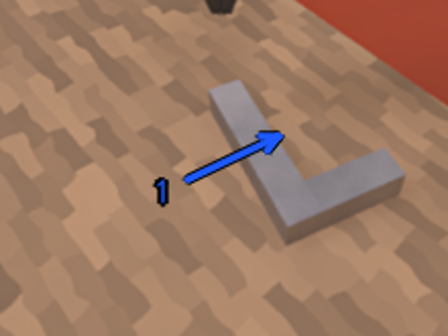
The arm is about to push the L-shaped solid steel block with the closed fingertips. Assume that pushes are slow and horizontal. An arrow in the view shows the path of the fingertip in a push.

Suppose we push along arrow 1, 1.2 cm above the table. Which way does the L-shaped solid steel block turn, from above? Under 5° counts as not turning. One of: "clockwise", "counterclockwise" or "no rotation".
clockwise

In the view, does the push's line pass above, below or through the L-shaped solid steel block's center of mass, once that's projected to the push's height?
Above it

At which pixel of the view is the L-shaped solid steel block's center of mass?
(290, 166)

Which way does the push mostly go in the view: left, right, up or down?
right

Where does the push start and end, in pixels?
From (187, 179) to (278, 136)
